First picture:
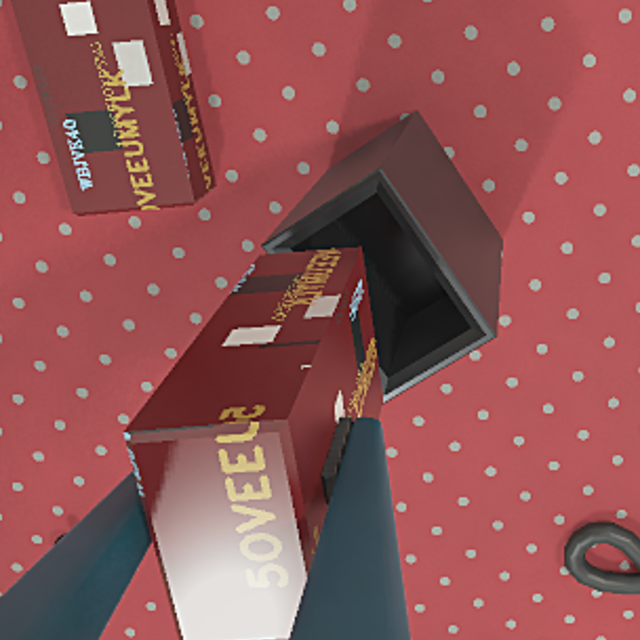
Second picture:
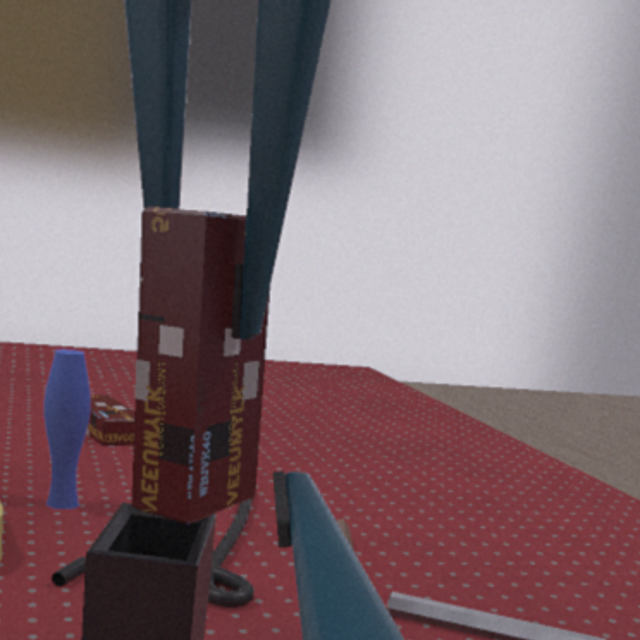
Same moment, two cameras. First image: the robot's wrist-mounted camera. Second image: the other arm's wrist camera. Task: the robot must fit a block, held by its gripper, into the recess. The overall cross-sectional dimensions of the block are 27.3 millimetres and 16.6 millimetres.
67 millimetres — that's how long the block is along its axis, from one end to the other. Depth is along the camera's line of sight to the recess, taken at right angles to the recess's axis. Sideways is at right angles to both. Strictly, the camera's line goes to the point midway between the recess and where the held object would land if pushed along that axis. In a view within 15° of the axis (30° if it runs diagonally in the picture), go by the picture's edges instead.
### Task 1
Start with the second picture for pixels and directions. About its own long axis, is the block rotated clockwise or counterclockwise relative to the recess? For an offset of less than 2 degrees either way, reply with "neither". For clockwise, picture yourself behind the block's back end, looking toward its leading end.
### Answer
Clockwise

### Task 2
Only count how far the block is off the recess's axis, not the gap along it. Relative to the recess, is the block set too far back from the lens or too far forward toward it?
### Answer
Too far forward toward the lens, 3 mm.

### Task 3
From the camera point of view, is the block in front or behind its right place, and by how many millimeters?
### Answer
In front, 3 mm

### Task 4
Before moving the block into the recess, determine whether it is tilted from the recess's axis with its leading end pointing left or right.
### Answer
Right

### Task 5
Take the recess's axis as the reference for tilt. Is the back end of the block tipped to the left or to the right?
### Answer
left

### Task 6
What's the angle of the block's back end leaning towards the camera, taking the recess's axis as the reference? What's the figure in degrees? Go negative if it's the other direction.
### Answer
-1

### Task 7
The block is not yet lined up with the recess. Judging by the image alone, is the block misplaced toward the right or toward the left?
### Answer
Toward the right

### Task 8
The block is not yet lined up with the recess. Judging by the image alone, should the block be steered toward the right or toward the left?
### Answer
Toward the left
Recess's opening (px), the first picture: (381,292)
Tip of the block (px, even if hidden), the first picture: (324,327)
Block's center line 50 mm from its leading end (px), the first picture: (263,467)
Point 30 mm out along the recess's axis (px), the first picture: (354,358)
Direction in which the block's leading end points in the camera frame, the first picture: [-0.04, -0.41, 0.91]
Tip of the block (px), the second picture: (195,504)
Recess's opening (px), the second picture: (156,530)
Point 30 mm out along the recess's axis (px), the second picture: (166,411)
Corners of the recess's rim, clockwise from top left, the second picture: (131,507), (202,515), (185,557), (104,547)
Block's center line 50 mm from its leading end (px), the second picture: (207,292)
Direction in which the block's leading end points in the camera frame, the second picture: [-0.08, 0.96, 0.26]
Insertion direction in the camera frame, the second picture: [-0.11, 0.96, 0.27]
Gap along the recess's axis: 9 mm
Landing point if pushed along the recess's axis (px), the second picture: (192,537)
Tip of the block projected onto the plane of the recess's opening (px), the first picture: (333,310)
